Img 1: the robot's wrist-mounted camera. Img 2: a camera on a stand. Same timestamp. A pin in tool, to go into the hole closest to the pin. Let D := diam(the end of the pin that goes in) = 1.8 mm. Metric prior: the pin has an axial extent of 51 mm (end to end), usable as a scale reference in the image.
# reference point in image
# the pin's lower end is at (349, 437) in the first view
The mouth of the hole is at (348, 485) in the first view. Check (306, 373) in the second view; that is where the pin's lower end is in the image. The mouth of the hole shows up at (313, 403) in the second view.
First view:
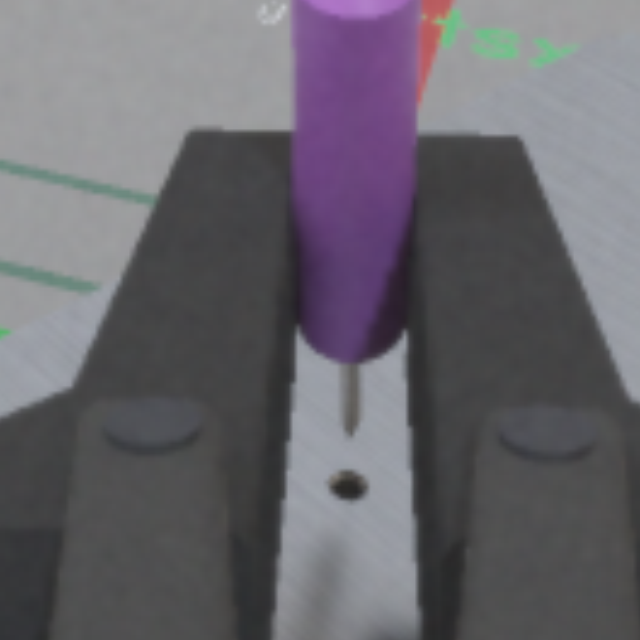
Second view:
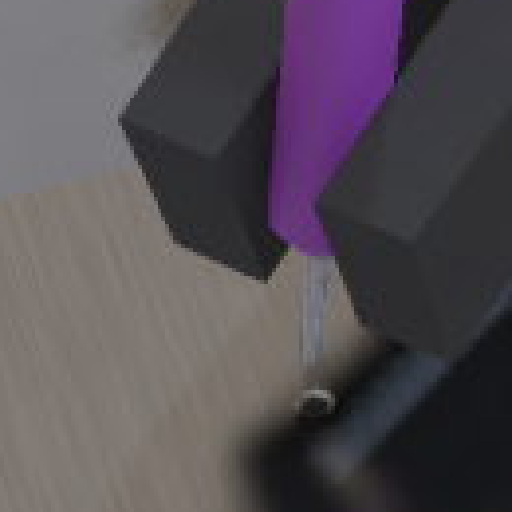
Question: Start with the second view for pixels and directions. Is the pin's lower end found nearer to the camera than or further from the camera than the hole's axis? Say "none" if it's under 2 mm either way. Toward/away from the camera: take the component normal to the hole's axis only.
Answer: none

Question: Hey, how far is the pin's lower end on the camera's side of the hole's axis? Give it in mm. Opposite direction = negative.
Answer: 0.5

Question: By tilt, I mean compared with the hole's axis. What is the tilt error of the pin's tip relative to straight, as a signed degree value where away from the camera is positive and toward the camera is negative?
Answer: -8°

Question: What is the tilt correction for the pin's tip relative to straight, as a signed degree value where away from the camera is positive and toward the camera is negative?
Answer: +8°
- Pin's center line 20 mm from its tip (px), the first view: (352, 268)
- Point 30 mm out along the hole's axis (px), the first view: (393, 150)
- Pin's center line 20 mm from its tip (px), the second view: (327, 169)
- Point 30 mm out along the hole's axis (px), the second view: (250, 138)
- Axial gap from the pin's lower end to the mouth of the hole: 4.1 mm
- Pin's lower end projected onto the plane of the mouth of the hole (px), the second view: (315, 407)
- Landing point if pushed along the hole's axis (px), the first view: (343, 481)

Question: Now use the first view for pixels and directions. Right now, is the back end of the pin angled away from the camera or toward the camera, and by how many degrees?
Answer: Toward the camera, 17 degrees
